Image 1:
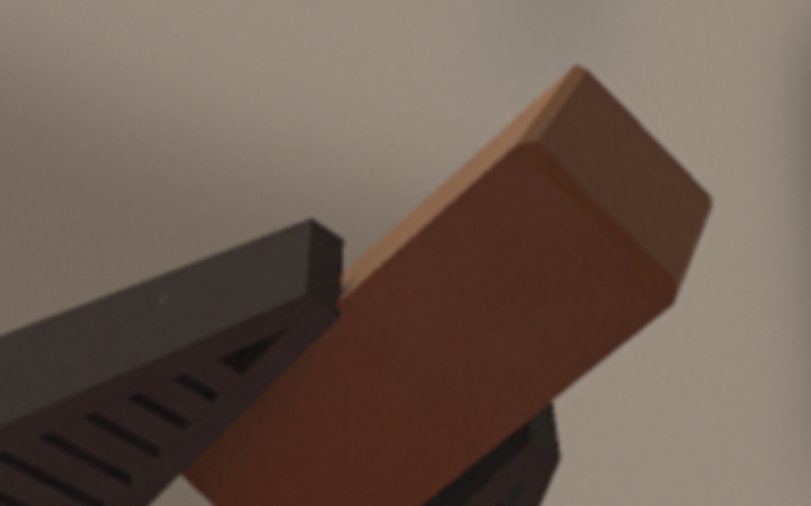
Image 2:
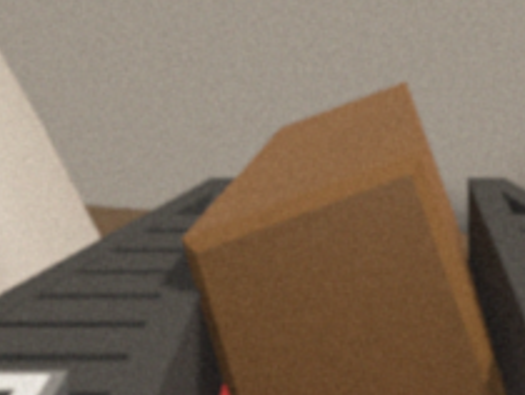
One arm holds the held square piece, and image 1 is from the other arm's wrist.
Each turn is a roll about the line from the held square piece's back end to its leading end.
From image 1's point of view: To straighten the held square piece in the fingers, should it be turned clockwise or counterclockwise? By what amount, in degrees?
20° counterclockwise
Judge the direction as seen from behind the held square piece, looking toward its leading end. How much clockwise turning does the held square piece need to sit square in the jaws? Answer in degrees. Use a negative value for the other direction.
20
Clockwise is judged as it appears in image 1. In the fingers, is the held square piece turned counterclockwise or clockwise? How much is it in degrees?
20° clockwise
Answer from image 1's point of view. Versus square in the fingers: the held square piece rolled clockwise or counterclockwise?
Clockwise
